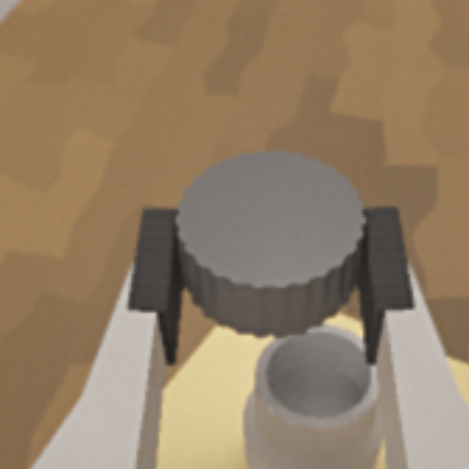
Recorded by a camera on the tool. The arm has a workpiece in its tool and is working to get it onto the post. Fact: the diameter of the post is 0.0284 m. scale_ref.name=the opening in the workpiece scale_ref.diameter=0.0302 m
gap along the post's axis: 27.6 mm
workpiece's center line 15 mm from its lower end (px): [270, 218]
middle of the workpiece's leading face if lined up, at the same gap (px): [325, 302]
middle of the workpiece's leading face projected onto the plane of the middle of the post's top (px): [270, 340]
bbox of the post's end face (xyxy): [257, 324, 380, 425]

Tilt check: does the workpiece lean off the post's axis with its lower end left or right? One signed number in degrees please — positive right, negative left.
0.1

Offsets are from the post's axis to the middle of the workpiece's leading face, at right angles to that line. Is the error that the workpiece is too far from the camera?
Yes

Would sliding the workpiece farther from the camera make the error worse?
Yes
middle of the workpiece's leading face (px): [270, 267]
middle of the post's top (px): [318, 373]

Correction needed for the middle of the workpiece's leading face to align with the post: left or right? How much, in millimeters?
right, 11.0 mm

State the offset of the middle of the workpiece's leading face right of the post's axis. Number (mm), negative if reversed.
-11.0
